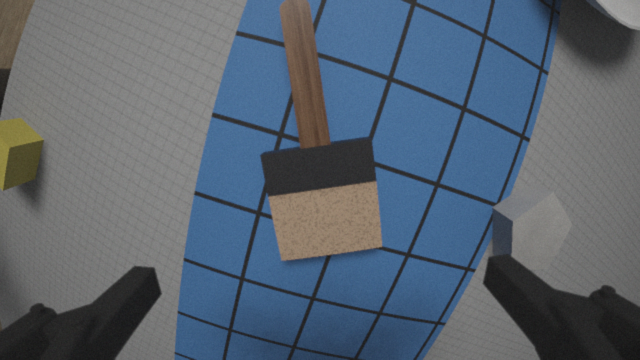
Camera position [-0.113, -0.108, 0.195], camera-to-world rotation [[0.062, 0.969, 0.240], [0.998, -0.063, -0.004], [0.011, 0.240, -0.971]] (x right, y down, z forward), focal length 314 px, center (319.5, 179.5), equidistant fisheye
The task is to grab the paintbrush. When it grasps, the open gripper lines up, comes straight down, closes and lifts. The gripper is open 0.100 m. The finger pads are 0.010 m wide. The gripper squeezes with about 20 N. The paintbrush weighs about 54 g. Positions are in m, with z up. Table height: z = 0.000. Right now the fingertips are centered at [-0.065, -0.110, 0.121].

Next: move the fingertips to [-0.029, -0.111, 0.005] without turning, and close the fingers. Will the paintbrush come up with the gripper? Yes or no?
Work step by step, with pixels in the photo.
Open fingertips: [246, 236] and [395, 231]
Their height above the table: 0.005 m
Way in: clear.
The fingers overlap it by 0.007 m from their tips.
Width at the pads: 0.066 m
Once gripped, the pads press on it head-on.
Weight: about 54 g
Center of mass: [318, 161], 0.050 m horizontally from the middle of where it's gripped
The pads can hold that.
Answer: Yes
